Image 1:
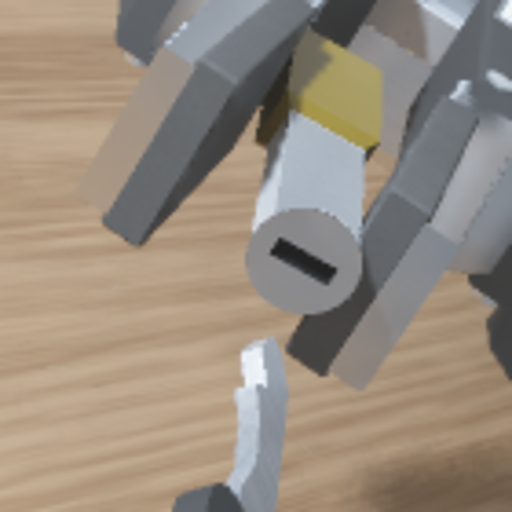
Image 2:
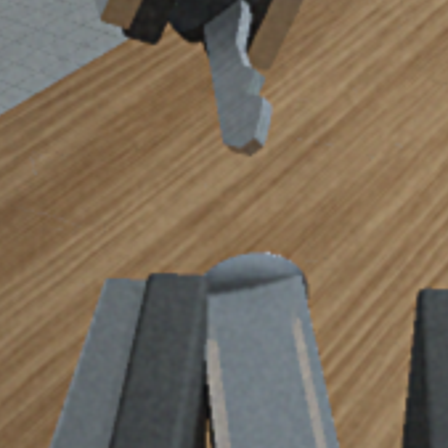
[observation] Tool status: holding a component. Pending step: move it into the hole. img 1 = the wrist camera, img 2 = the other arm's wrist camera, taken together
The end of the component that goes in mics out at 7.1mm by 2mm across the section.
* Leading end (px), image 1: (268, 348)
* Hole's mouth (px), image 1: (303, 261)
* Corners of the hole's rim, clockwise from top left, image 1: (279, 236), (338, 269), (327, 286), (268, 253)
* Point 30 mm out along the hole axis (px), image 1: (286, 415)
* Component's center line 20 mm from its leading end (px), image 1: (251, 473)
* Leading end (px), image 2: (252, 146)
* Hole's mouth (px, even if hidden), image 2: (249, 300)
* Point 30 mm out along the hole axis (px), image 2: (220, 123)
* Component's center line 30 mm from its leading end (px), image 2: (226, 15)
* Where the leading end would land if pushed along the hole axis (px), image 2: (280, 287)
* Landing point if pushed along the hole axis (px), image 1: (284, 237)
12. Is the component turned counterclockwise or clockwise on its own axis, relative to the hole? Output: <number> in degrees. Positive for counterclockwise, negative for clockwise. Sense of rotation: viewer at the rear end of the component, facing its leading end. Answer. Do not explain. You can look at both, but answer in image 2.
-39.8
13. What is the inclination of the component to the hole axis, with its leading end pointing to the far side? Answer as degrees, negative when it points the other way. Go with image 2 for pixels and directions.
0.0
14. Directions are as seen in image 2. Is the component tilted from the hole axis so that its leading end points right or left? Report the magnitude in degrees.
Right, 0.2°
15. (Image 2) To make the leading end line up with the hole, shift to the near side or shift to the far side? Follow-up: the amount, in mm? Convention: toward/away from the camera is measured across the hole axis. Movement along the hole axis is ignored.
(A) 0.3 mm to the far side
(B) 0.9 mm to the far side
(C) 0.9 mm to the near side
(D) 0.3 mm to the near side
B
